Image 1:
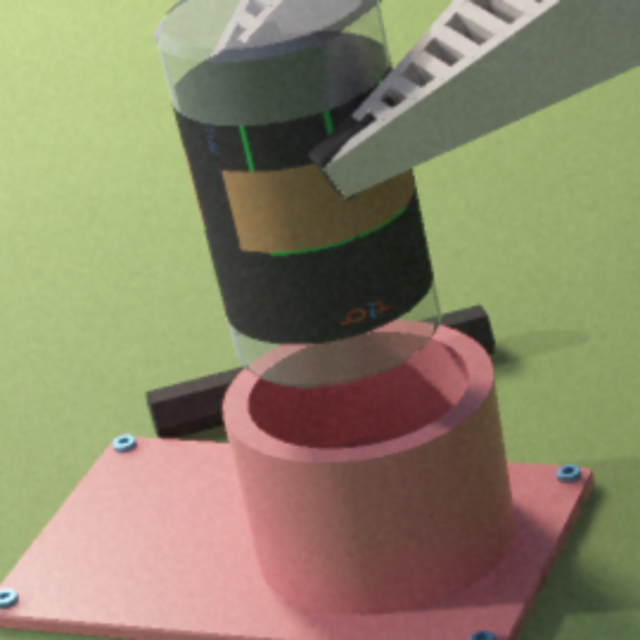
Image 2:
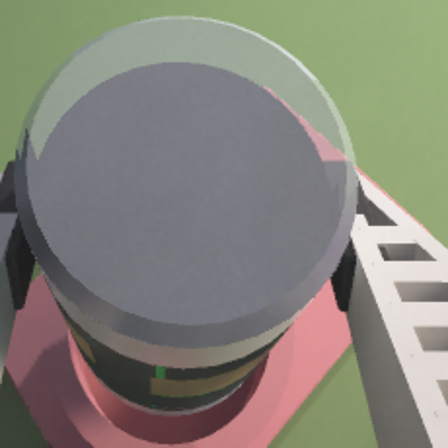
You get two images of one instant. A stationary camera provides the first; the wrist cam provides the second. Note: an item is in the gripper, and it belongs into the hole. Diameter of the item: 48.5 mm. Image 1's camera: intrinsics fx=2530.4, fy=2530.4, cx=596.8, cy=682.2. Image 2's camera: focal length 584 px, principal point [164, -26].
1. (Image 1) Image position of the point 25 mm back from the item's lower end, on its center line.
[318, 241]

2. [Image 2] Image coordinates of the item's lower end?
[170, 293]

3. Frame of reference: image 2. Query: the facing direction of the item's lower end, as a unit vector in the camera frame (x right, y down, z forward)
[-0.02, 0.67, 0.75]

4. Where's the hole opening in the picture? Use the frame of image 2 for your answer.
[169, 314]

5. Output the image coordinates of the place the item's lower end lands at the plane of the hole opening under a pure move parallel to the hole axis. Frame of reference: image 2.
[170, 305]

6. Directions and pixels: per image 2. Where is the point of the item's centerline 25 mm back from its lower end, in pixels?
[173, 262]

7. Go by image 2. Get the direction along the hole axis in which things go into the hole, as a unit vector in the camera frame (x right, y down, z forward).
[0.01, 0.65, 0.76]

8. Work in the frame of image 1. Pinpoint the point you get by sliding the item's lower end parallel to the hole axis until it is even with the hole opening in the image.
[350, 390]

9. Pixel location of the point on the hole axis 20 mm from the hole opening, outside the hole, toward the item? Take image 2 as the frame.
[169, 296]

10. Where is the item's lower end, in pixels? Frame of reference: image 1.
[340, 338]

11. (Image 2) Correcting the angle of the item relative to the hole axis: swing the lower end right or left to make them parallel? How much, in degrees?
1.7 degrees right

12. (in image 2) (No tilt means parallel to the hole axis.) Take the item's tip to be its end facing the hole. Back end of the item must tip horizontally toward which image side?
Left

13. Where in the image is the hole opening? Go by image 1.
[358, 388]

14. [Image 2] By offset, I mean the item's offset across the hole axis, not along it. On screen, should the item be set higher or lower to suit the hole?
lower

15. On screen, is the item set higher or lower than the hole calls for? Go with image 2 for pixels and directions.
higher

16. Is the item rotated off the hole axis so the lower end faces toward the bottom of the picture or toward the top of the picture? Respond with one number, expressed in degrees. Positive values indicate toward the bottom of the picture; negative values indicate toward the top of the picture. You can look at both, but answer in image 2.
+1.2

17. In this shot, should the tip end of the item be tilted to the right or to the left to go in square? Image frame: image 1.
It should be tilted to the left.
